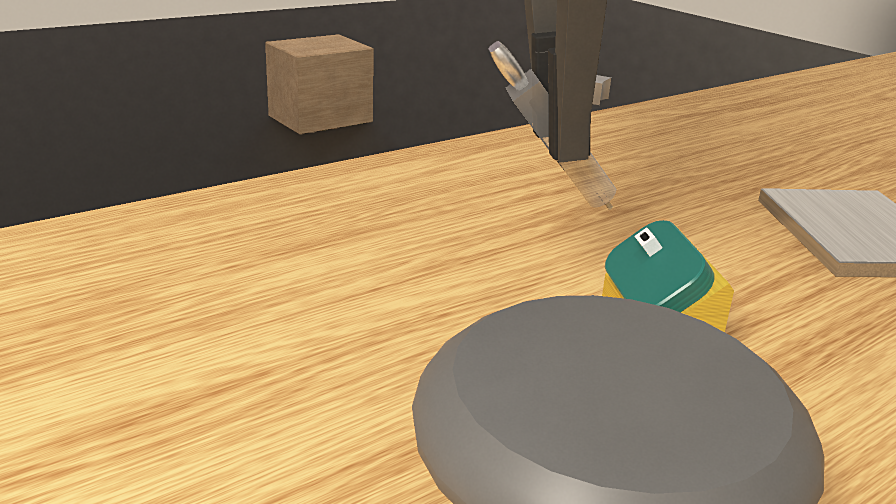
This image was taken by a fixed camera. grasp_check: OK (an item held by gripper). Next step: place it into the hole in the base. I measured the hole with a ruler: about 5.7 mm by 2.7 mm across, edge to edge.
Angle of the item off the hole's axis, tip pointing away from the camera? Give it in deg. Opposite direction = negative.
0
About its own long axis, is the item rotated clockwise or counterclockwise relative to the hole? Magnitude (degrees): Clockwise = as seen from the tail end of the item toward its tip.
Hard to tell from this view: probably between 14° clockwise and 18° counterclockwise. I'd look again from closer, or from another side.
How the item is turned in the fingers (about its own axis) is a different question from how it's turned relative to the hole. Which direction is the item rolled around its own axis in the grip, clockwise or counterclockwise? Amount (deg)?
Can't tell exactly from this view: somewhere between 11° clockwise and 21° counterclockwise. I'd look again from closer, or from another side.
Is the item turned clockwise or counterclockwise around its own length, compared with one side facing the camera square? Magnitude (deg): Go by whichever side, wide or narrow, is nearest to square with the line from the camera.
Hard to tell from this view: probably between 18° clockwise and 15° counterclockwise. A closer look or another angle would help.
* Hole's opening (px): (644, 236)
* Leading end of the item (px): (609, 206)
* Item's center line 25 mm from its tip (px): (575, 159)
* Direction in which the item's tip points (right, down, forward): [0.59, 0.68, 0.44]
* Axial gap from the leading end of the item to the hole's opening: 21.0 mm
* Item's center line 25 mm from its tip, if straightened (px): (575, 159)
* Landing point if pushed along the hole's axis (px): (636, 242)
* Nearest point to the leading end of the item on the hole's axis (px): (618, 199)
